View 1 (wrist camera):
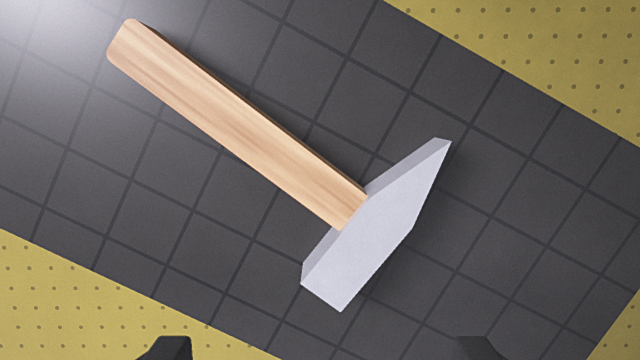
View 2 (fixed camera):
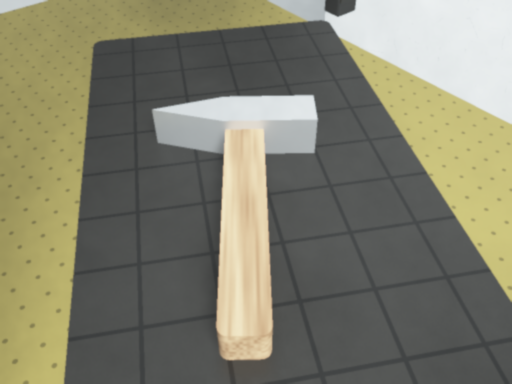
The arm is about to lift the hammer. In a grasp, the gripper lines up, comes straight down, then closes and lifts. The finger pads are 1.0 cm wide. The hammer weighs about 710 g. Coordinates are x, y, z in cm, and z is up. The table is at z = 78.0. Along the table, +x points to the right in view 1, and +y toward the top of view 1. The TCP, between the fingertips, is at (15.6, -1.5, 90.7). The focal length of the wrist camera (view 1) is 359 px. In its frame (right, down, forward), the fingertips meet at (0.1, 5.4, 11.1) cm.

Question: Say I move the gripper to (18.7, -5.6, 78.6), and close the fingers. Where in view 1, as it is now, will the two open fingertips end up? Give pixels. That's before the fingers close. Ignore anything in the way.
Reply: (308, 288) and (429, 288)

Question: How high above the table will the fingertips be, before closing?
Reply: 0.6 cm

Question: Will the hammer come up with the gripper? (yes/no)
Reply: no
